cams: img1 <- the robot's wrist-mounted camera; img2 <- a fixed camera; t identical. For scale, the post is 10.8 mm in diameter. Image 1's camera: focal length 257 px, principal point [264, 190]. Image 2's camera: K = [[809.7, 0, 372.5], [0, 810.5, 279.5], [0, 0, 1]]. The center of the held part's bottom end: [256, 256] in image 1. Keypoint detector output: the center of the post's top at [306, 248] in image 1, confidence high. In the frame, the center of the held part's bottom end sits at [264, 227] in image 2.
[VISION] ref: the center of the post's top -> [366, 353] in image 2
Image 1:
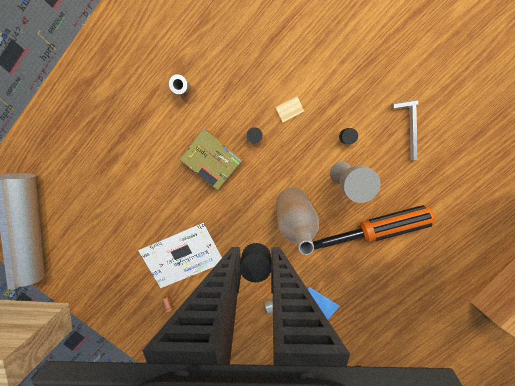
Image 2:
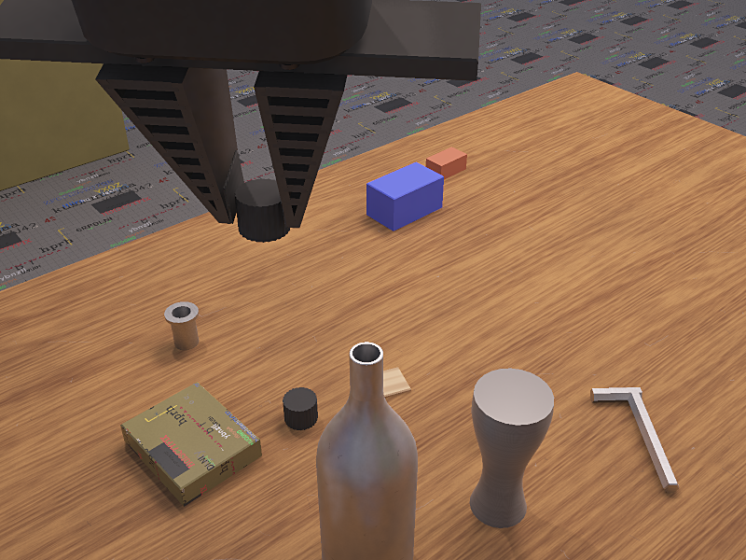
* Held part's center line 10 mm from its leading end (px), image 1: [255, 266]
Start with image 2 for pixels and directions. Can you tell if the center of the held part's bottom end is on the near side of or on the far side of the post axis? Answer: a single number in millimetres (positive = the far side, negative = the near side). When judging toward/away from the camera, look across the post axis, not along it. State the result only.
19
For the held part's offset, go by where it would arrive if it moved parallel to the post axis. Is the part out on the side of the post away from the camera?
Yes
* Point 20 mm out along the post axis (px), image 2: [366, 302]
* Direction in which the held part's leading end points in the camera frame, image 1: [0.00, -0.24, 0.97]
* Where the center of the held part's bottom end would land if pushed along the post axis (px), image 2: [273, 320]
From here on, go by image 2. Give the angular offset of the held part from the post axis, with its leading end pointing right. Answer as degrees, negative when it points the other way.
-1
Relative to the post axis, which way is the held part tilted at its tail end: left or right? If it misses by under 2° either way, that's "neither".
neither
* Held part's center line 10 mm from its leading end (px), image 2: [262, 199]
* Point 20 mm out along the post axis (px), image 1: [310, 262]
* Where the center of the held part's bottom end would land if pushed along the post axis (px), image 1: [258, 230]
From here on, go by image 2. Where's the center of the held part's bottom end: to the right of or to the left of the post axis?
Left
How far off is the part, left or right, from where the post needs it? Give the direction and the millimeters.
29 mm left
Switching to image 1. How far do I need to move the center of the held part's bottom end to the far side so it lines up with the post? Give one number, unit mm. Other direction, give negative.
17
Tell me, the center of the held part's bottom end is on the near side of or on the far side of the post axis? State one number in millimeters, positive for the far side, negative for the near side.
-17
